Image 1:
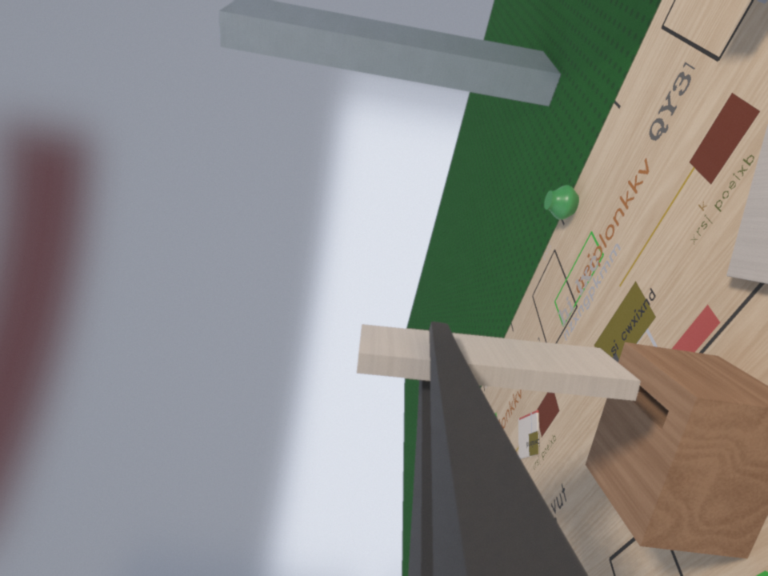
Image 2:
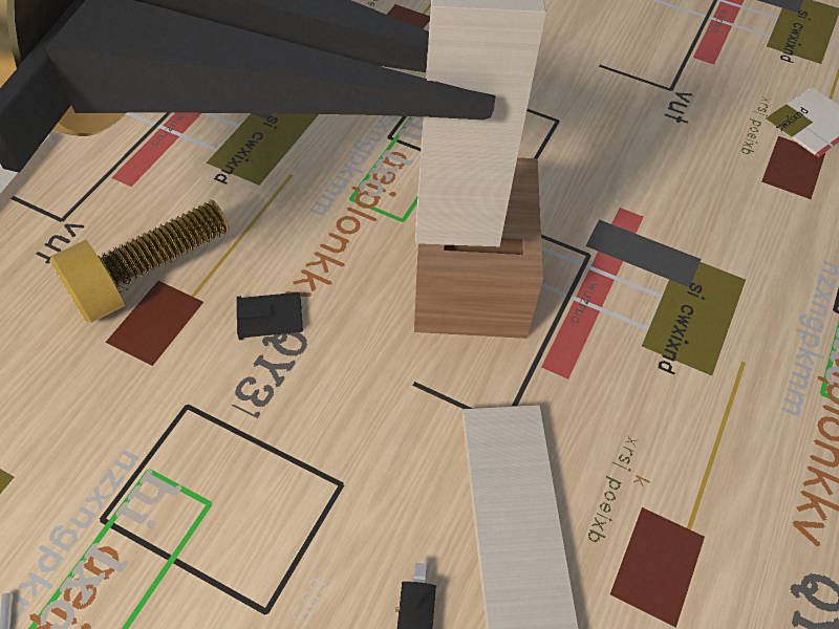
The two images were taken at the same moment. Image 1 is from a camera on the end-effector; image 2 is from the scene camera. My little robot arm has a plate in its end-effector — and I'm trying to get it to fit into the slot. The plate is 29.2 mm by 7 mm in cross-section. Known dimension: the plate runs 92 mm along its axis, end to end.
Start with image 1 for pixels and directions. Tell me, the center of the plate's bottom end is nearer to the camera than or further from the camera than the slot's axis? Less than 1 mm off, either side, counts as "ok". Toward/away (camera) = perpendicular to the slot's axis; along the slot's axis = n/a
Nearer

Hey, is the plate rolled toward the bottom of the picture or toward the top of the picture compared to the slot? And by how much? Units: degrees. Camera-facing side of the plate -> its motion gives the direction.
Up, 2°

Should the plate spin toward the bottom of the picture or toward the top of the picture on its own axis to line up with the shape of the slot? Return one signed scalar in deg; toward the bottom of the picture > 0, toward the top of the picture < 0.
2

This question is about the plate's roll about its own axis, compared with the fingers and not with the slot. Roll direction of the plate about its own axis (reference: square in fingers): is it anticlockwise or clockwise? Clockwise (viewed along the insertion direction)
Anticlockwise

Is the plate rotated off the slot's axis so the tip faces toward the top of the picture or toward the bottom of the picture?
Up

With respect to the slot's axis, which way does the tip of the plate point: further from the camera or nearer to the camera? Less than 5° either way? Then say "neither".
neither

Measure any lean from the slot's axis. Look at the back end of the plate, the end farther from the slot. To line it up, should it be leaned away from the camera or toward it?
Toward it
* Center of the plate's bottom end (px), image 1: (616, 372)
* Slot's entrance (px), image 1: (642, 399)
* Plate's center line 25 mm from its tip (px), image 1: (547, 365)
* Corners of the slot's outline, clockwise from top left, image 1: (625, 373), (668, 411), (661, 429), (620, 389)
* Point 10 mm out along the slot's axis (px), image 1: (617, 395)
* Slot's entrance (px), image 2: (483, 244)
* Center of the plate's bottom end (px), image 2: (457, 237)
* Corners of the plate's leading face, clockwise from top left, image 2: (415, 228), (498, 232), (499, 247), (415, 243)
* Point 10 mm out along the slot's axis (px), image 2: (486, 227)
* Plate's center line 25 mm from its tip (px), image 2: (464, 186)
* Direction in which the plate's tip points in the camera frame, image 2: [-0.05, 0.59, 0.81]
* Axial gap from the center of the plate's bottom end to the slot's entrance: 20.4 mm
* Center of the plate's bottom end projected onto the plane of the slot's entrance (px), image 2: (453, 272)
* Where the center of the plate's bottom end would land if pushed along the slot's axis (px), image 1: (671, 380)
